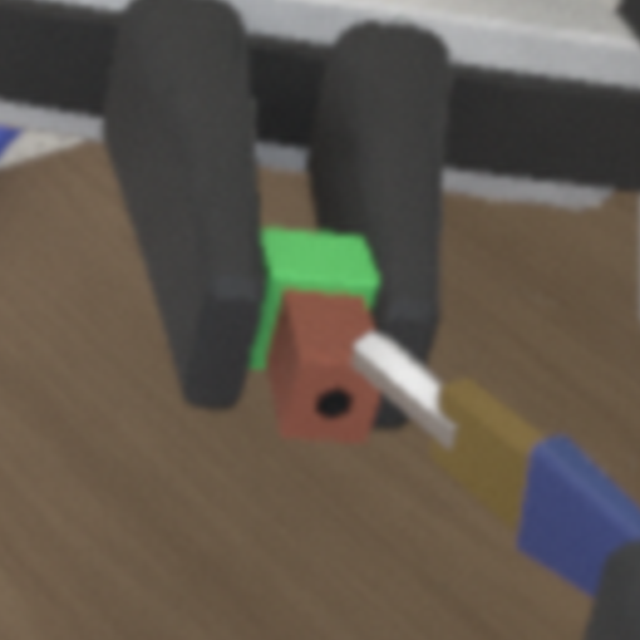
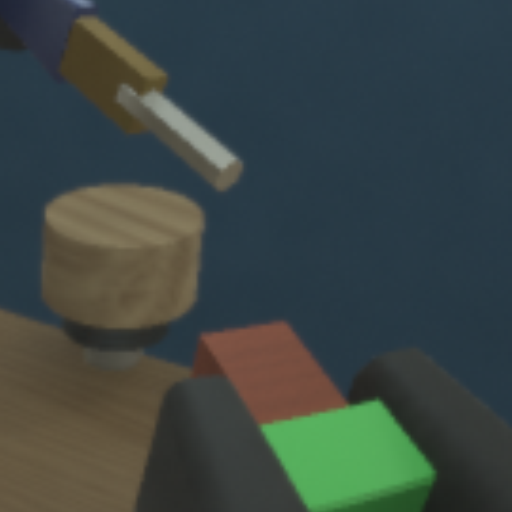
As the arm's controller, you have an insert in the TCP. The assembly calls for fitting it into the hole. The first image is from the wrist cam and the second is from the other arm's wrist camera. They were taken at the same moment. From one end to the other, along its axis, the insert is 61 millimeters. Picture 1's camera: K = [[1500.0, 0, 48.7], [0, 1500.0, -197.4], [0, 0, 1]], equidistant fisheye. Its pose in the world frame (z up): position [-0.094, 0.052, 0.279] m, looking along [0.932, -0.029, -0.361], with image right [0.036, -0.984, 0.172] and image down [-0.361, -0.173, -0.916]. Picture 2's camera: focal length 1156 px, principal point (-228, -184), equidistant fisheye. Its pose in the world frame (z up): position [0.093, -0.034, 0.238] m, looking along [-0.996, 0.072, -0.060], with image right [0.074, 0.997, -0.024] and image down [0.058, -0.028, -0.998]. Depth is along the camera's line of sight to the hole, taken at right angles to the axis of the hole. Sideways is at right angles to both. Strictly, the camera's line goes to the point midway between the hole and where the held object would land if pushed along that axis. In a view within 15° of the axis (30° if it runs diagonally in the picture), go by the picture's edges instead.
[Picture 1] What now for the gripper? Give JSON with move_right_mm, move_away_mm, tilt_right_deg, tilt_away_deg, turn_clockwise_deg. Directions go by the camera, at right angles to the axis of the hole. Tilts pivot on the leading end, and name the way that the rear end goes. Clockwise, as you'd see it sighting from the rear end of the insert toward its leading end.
{"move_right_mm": -4.3, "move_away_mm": 13.0, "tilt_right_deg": -20, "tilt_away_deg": -1, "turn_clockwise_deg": 7}

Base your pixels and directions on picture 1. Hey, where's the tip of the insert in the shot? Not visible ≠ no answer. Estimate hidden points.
(369, 351)

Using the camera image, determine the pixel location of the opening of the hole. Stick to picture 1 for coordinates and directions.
(334, 403)

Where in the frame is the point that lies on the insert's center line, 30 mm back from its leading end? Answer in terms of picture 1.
(579, 523)

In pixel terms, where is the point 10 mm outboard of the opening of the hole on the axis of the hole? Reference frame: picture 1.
(351, 466)

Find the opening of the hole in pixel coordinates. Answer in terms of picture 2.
(233, 368)

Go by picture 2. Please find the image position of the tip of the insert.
(229, 175)

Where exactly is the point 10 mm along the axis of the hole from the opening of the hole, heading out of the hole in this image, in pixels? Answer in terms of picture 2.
(192, 306)

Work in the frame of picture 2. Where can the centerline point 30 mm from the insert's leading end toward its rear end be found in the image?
(53, 24)

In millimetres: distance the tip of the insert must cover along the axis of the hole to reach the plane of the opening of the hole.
11.6 mm

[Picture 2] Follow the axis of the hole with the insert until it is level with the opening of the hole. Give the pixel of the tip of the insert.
(284, 239)

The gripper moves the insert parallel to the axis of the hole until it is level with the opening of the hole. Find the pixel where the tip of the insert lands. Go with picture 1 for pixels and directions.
(346, 282)

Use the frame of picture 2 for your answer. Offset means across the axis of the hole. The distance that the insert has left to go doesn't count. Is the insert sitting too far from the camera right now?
No

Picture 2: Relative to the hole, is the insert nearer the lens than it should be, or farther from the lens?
Nearer
